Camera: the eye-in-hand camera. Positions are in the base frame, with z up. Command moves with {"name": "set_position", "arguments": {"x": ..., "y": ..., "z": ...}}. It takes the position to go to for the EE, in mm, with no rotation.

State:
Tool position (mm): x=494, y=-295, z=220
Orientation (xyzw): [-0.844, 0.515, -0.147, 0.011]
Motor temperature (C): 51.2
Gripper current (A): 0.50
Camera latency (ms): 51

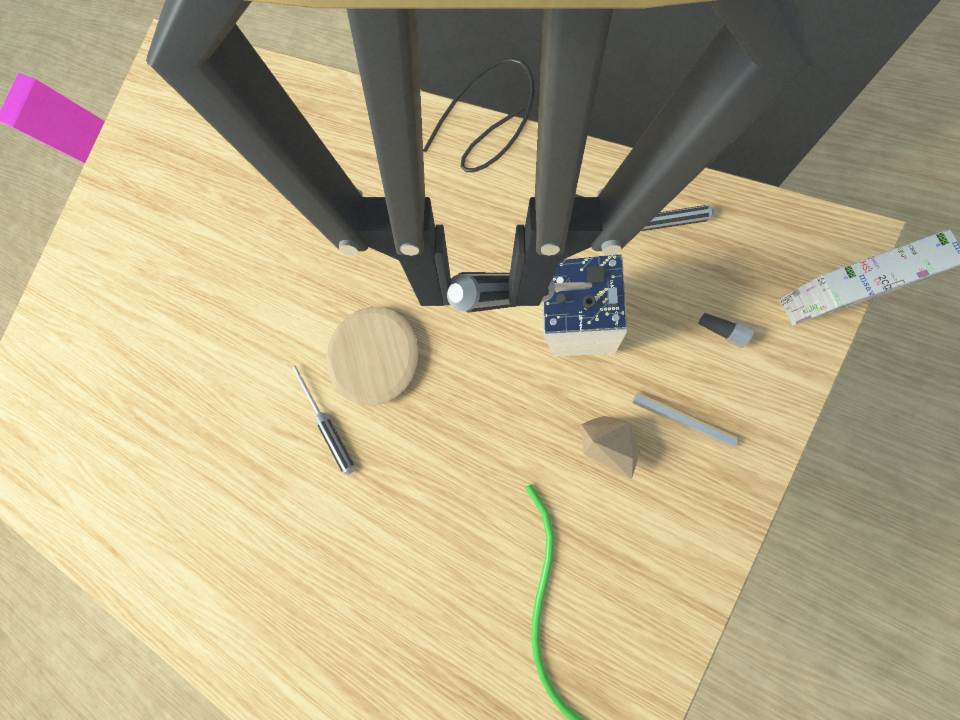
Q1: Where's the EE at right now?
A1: x=494, y=-295, z=220
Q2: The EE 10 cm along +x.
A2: {"name": "set_position", "arguments": {"x": 594, "y": -295, "z": 220}}
